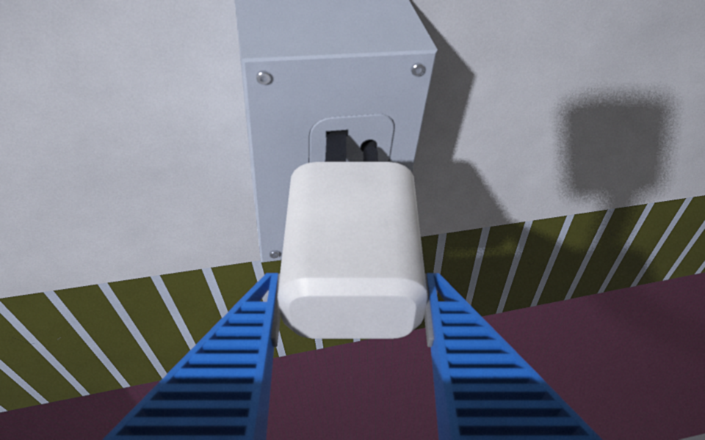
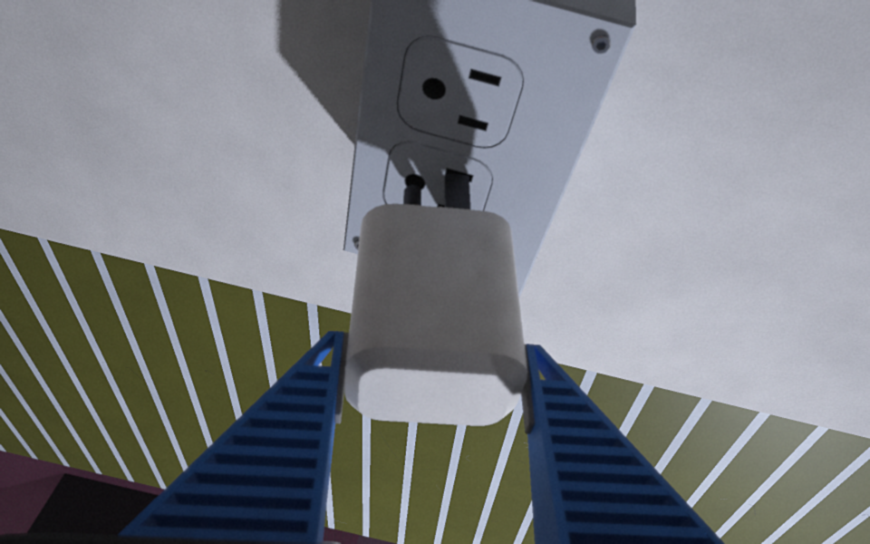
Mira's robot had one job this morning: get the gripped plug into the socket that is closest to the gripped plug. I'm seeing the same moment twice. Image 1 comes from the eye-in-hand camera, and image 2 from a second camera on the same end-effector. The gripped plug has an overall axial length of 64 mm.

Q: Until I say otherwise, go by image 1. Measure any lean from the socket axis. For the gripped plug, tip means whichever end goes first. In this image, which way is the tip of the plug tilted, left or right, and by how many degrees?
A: Right, 11 degrees

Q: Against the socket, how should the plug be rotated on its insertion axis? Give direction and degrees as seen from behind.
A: Clockwise 4°

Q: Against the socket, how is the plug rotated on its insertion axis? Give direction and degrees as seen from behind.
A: Anticlockwise 4°

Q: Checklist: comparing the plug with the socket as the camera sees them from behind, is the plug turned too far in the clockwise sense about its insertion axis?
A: No

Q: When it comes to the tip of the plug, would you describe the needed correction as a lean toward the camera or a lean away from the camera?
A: Toward

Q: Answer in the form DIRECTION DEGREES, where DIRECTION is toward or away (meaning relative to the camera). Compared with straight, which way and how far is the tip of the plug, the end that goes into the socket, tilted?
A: away 3

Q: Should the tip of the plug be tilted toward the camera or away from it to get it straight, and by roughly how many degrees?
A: Toward the camera, 3°
